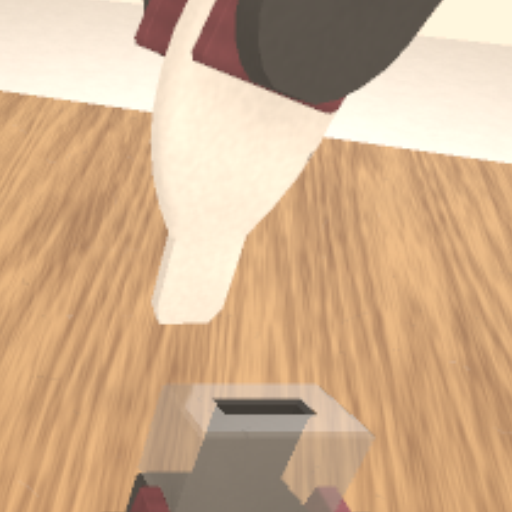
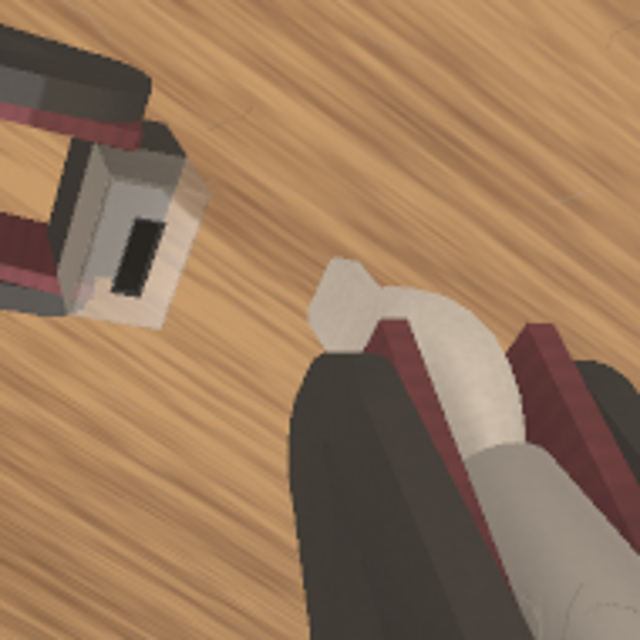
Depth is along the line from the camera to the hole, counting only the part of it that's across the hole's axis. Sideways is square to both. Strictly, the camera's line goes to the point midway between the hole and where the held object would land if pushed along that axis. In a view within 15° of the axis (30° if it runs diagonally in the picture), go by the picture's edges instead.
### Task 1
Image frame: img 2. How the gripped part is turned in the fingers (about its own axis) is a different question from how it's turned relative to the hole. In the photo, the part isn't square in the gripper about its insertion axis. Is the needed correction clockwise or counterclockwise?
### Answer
Counterclockwise

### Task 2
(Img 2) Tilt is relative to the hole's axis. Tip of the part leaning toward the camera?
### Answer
No

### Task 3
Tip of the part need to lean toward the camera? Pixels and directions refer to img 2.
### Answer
Yes

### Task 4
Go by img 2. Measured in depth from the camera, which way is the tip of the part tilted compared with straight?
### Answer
Away from the camera

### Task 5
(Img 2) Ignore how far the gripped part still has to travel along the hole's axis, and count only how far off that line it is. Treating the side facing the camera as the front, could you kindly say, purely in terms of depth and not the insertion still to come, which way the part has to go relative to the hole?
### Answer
Toward the front

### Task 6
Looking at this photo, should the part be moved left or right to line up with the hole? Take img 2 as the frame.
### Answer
It should be moved left.
